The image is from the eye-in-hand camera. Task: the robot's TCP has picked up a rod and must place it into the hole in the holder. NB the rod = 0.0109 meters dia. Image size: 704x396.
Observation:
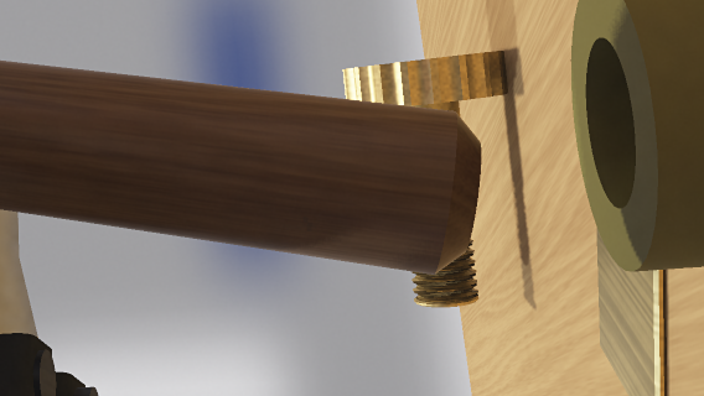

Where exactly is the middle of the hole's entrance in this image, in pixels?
(608, 123)
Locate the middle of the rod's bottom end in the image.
(471, 196)
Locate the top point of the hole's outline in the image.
(598, 38)
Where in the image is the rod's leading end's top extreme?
(478, 140)
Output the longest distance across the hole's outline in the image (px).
172 px
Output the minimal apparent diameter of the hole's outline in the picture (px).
46 px
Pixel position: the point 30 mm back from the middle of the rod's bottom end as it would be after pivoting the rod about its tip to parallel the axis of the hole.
(31, 235)
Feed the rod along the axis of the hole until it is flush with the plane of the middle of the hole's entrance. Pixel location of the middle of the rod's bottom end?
(623, 183)
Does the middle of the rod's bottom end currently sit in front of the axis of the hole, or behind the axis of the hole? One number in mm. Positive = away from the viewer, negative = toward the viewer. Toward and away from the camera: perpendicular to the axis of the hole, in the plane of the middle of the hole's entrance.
-1.6
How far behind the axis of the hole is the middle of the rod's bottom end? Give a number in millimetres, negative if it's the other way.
-1.6
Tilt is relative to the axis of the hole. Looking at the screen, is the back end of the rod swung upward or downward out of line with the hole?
upward
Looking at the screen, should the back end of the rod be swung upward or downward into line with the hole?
downward
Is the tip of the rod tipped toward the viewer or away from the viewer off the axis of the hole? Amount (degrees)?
toward, 0.9 degrees
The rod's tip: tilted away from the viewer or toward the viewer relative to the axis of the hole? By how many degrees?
toward, 0.9 degrees
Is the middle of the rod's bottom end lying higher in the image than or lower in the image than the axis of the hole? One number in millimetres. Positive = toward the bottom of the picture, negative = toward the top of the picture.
3.9
